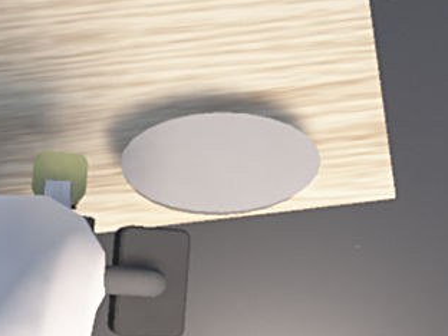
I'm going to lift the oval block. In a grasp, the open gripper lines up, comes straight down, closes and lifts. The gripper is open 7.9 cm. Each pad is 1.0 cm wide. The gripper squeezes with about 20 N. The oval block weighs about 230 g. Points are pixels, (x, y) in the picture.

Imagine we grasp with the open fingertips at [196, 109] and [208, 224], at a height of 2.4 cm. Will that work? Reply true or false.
true
